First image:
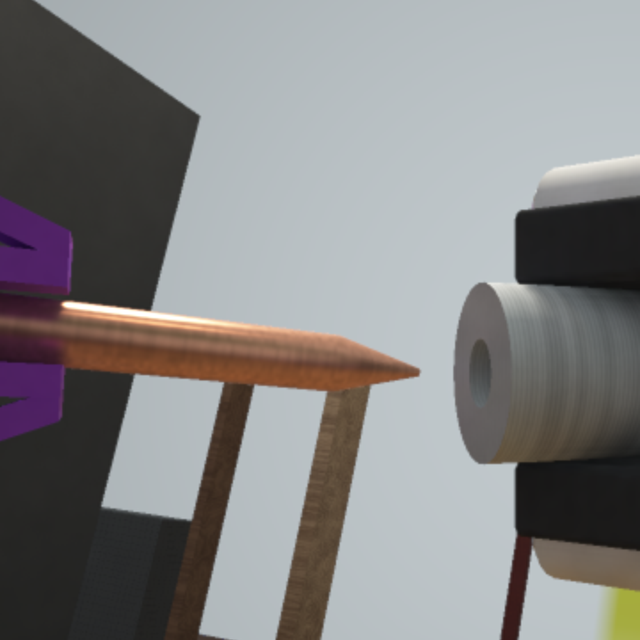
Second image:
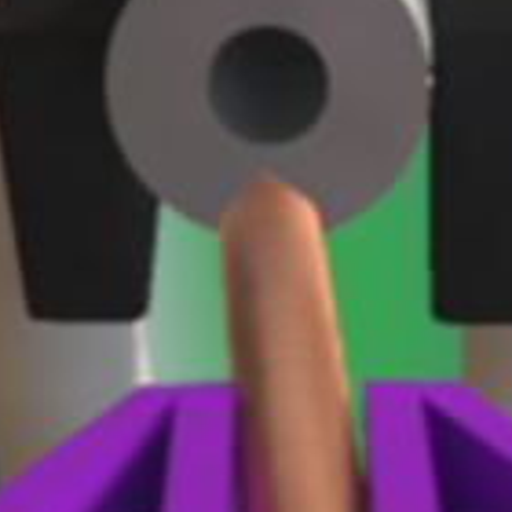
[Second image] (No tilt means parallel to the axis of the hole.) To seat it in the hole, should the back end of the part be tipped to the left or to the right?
left

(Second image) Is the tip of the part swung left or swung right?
It's swung left.

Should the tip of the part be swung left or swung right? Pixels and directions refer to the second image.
It should be swung right.

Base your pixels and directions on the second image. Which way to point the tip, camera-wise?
Away from the camera.

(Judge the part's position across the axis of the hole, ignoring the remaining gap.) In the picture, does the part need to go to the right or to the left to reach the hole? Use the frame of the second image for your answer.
It needs to go to the left.

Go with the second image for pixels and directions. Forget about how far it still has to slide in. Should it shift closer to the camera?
Yes

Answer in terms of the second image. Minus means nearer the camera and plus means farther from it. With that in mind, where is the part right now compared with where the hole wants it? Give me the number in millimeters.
+3.4 mm
